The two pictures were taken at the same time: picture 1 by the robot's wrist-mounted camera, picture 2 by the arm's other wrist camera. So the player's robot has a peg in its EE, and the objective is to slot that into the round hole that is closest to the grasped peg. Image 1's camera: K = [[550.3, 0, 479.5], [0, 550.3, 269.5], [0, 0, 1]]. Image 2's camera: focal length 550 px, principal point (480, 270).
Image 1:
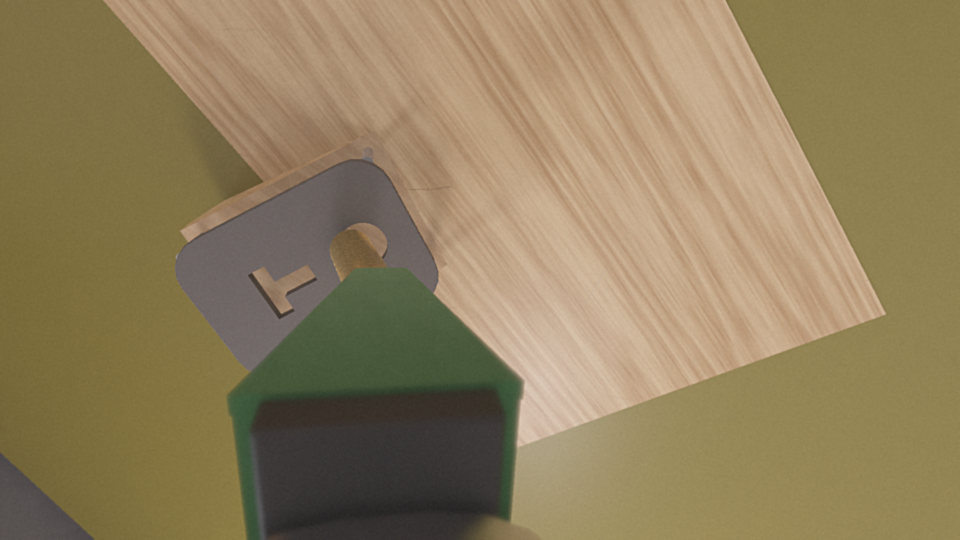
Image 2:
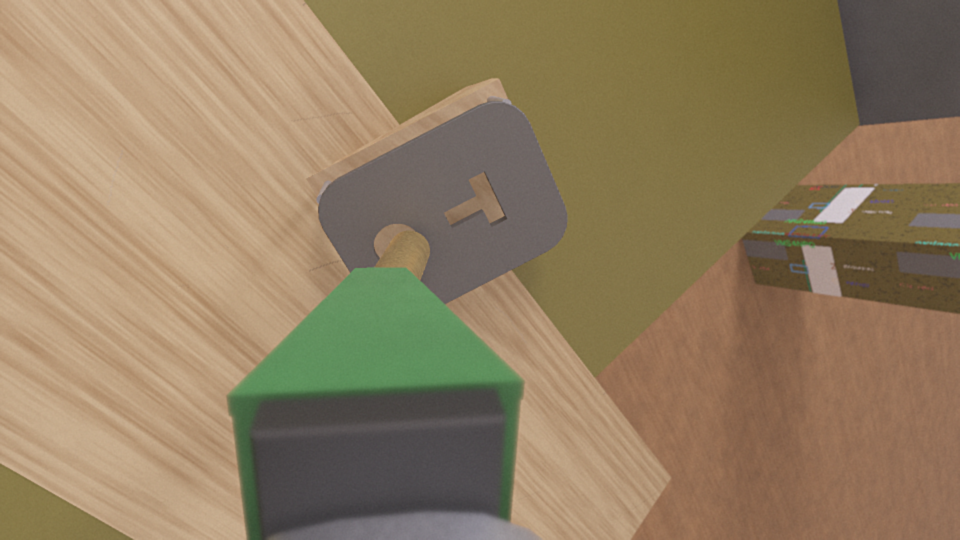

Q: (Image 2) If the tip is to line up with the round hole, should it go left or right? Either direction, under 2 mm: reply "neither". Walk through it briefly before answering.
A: Tip at (409, 250), round hole at (397, 246)
Gap along the axis ≈ 5.1 mm
Pushed straight in, it lands at (409, 246)
Its miss has a component of 11.3 px right
Scale that way ≈ 2.21 px/mm
Offset = 11.3 / 2.21 = 5.1 mm
Answer: left
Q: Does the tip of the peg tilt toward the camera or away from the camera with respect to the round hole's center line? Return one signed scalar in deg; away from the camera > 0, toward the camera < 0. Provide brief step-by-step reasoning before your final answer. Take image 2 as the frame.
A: Tip at (409, 250)
10 mm back along its center line: (406, 257)
If it were straight, that would be at (410, 257)
The difference has a component of 0.7 px toward the camera
At about 2.19 px/mm, that's 0.7 / 2.19 = 0.3 mm
Its rear end leans asin(0.3 / 10) = 2° that way, so its tip points away from the camera
Answer: 2
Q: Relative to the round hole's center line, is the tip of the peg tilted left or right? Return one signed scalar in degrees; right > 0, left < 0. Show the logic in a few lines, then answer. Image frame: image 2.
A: Tip at (409, 250)
10 mm back along its center line: (406, 257)
If it were straight, that would be at (410, 257)
The difference has a component of 4.6 px left
At about 2.33 px/mm, that's 4.6 / 2.33 = 2.0 mm
Its rear end leans asin(2.0 / 10) = 12° that way, so its tip points right
Answer: 12
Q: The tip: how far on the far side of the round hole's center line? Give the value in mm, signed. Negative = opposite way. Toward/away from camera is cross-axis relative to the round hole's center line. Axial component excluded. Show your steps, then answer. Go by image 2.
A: Image 2: tip at (409, 250), round hole at (397, 246)
Image 1: tip at (350, 249), round hole at (363, 246)
Let g be the gap along the axis, d the offset away from image 2's camera, and s the offset to the right in image 2
s ≈ 5.1 mm
In image 2 it looks 2.1 mm out along the axis: 0.3 g + 0.95 d - 0.03 s = 2.1
In image 1 it looks 1.9 mm out along the axis: 0.3 g - 0.93 d + 0.22 s = 1.9
Solving: g = 5.0 mm, d = 0.8 mm
Answer: 0.8
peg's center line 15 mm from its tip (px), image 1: (356, 260)
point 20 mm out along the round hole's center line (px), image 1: (362, 260)
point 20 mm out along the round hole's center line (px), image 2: (399, 260)
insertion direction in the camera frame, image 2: [-0.17, -0.34, 0.93]
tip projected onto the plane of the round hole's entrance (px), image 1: (351, 246)
